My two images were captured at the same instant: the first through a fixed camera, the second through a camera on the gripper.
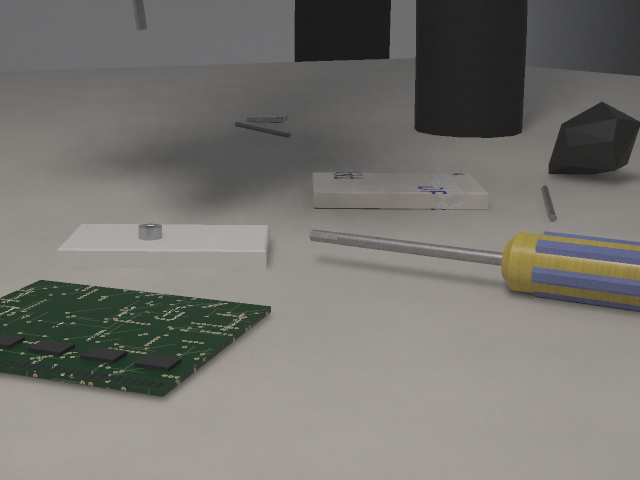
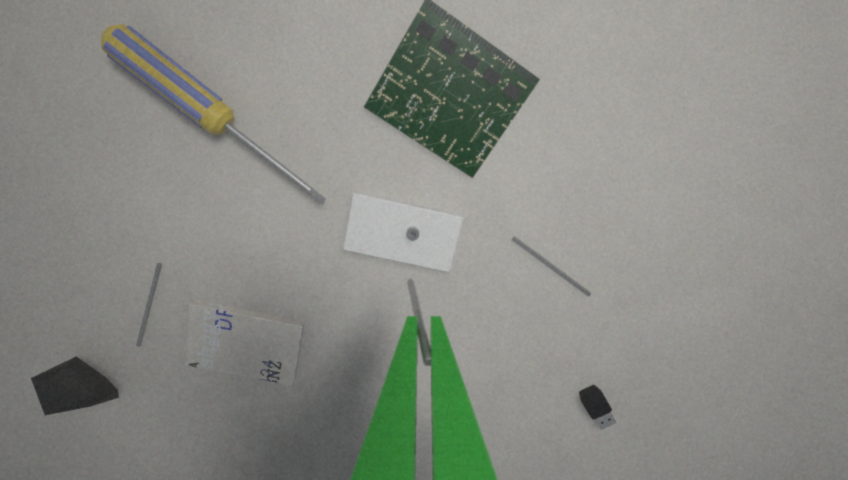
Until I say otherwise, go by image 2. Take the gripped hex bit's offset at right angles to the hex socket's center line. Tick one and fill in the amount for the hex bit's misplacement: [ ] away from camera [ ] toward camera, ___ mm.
Away from camera, 1.2 mm
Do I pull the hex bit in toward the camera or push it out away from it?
Pull it in toward the camera, 1.2 mm.
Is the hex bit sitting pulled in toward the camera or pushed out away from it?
Pushed out away from the camera, 1.2 mm.
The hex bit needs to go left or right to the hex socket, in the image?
Left
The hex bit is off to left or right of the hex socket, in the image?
Right
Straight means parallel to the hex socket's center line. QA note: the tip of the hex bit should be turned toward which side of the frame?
Right
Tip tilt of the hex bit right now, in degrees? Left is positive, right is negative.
+7°
